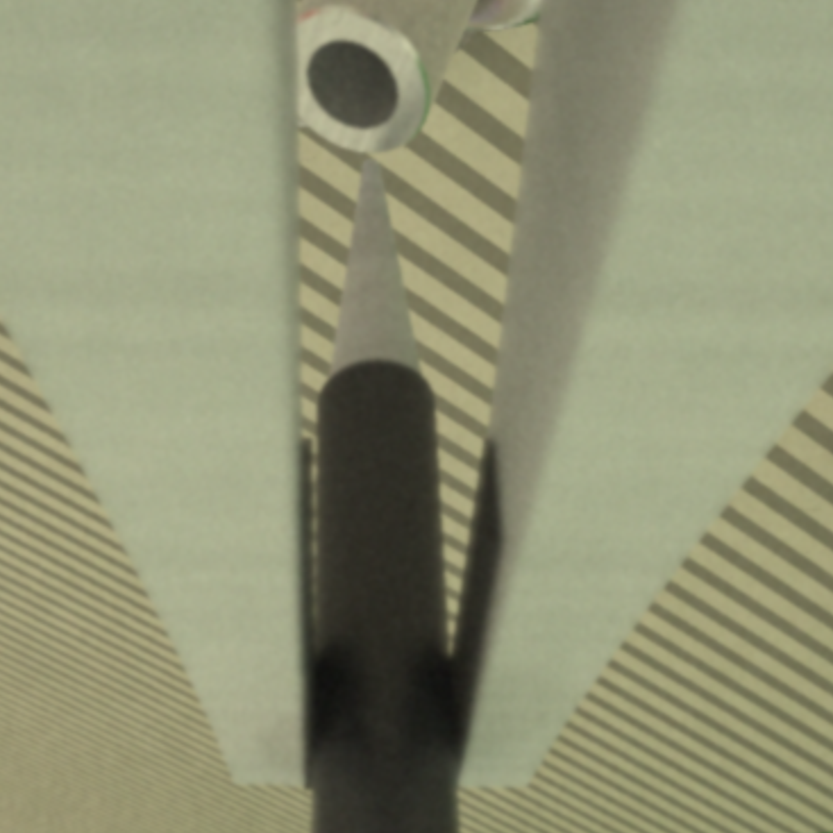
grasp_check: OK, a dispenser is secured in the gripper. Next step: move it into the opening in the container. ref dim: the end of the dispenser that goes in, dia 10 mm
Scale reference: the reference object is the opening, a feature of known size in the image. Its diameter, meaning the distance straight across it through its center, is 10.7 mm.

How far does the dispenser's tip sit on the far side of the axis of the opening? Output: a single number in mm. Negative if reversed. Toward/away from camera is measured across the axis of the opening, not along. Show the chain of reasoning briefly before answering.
Tip at [371, 166], opening at [352, 86]
Gap along the axis ≈ 0.5 mm
Pushed straight in, it lands at [372, 163]
Its miss has a component of 57.8 px further from the camera
Scale that way ≈ 7.09 px/mm
Offset = 57.8 / 7.09 = 8.2 mm
Answer: 8.2
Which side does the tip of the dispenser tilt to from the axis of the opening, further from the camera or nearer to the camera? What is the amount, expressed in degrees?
15 degrees further
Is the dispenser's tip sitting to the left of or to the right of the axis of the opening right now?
right
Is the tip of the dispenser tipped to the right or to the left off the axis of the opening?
left
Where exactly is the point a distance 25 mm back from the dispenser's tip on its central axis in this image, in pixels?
[374, 310]
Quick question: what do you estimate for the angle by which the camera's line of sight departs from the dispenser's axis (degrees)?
33
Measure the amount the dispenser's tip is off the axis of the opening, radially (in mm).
9.8
